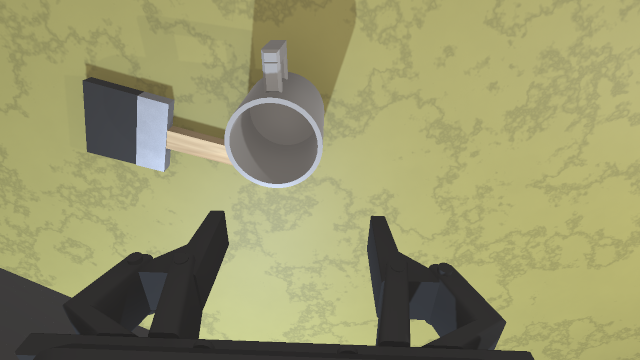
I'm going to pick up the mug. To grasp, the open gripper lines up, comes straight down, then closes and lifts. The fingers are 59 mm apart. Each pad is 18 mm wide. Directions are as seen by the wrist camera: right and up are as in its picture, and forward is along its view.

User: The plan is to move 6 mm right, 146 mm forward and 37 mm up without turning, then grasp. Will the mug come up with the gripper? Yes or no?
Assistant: No

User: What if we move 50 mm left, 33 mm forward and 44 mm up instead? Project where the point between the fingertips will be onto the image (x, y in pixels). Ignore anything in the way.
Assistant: (203, 135)

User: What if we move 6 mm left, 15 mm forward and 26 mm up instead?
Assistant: (286, 169)
